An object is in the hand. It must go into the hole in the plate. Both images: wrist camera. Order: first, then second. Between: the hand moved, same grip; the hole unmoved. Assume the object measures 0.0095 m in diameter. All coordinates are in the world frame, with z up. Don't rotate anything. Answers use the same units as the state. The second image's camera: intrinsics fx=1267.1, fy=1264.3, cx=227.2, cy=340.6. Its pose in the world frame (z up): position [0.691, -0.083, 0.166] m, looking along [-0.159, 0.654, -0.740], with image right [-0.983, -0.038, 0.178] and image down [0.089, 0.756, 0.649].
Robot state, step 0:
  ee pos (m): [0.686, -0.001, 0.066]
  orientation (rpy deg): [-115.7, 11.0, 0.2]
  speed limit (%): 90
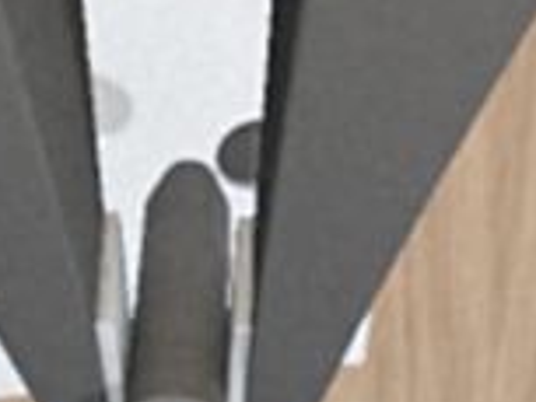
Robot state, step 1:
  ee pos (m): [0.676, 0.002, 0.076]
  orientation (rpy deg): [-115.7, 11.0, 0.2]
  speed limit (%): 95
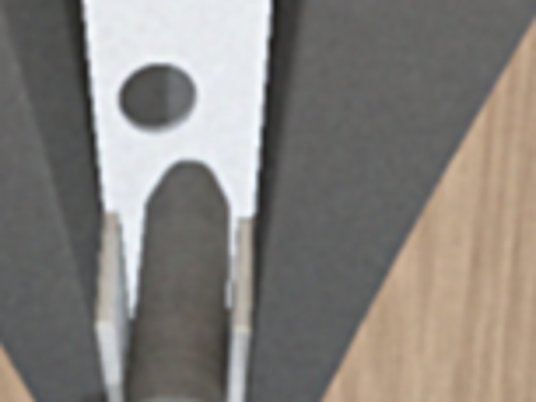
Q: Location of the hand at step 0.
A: [0.686, -0.001, 0.066]
